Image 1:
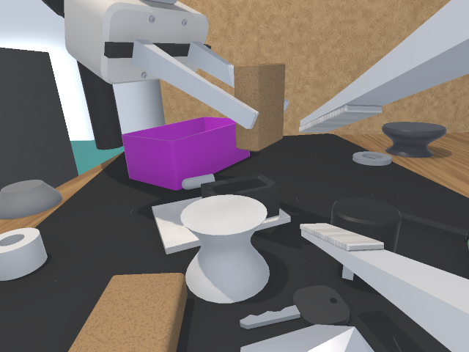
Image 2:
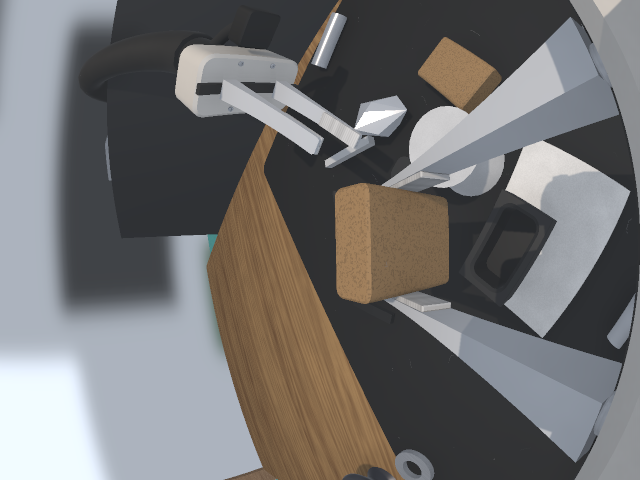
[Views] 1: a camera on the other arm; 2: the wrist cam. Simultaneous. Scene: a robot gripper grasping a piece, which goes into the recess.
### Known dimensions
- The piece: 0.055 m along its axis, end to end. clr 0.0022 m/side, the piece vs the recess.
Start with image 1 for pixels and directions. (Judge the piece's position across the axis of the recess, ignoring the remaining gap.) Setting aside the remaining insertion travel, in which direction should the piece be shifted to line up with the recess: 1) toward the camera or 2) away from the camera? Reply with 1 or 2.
2
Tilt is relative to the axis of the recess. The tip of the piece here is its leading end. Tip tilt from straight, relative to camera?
2° away from the camera.
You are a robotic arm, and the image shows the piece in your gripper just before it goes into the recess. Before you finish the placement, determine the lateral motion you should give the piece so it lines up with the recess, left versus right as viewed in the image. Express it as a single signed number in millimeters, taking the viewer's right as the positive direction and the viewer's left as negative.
-17.7 mm
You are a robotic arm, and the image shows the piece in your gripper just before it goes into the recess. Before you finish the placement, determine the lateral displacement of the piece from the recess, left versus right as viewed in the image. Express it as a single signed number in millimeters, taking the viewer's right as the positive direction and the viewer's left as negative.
+17.7 mm
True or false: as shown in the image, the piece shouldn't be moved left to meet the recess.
False
